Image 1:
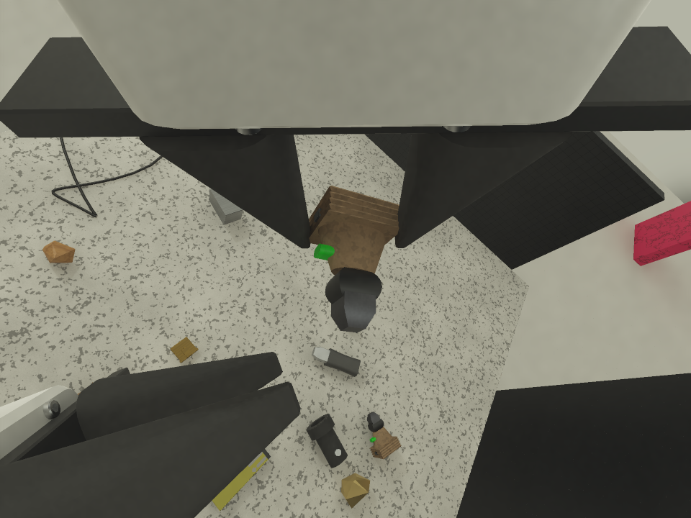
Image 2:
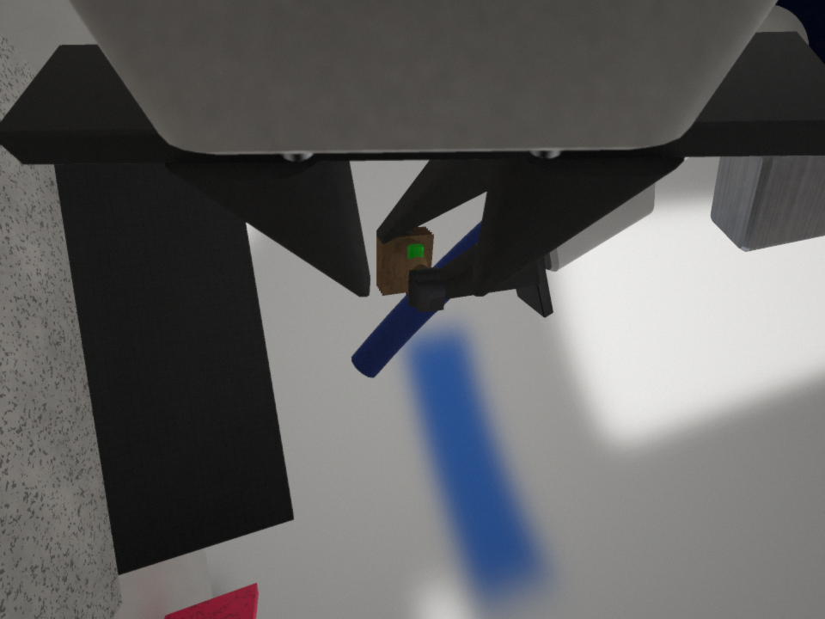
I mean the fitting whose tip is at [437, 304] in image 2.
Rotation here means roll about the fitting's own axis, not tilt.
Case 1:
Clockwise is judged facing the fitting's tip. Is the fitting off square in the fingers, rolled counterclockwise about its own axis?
no

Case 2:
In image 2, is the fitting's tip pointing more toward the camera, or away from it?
toward

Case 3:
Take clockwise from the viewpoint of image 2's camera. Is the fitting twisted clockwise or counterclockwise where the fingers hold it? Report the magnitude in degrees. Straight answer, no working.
clockwise, 25 deg

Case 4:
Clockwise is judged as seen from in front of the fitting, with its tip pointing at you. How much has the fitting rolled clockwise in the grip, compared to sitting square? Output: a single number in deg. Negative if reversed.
+25
